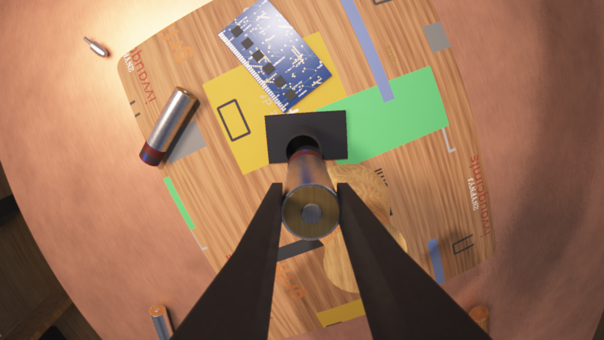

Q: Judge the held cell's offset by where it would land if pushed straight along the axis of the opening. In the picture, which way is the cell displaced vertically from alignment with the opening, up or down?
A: Down
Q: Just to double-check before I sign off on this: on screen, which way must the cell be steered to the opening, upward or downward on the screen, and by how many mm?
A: Upward, 5.5 mm
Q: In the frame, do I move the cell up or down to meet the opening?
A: up
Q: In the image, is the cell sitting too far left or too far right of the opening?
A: Right
